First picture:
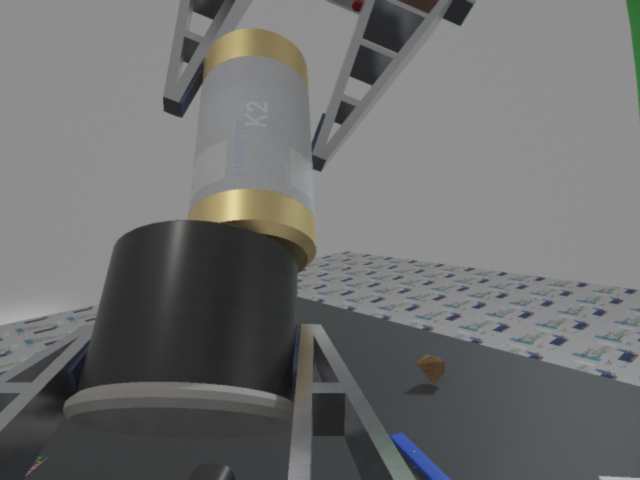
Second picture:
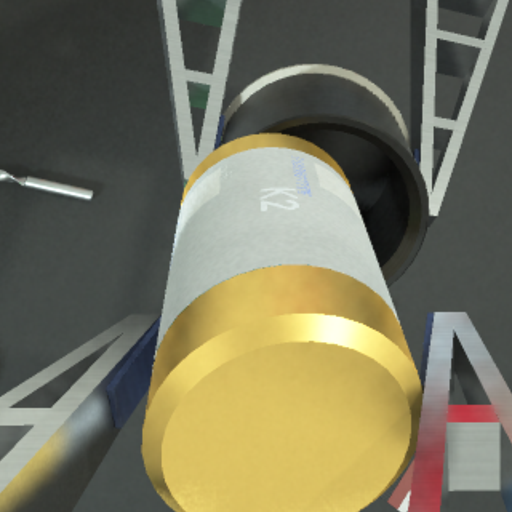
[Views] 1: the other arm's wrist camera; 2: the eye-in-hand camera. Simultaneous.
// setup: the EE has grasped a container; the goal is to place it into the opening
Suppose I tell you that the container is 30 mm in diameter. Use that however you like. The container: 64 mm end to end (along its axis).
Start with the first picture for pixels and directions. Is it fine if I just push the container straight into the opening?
No. Swing the container's back end 3° to the right, pivoting on its leading end. Move the container 9 mm to the left and 3 mm away from the viewer. Then push it straight in.
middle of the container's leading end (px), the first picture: [251, 261]
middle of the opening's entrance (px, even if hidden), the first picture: [208, 266]
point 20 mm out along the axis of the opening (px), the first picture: [218, 194]
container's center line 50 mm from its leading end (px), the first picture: [255, 102]
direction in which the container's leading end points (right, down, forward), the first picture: [0.05, 0.87, -0.49]
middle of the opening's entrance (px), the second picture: [322, 218]
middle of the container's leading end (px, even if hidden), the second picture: [269, 207]
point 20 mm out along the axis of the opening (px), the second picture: [329, 268]
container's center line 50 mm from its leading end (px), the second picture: [285, 369]
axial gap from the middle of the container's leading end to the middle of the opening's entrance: 1 mm
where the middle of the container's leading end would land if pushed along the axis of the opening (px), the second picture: [269, 206]
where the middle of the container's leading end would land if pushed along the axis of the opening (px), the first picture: [251, 264]

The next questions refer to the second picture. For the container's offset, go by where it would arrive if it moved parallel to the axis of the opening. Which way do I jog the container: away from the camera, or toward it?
away
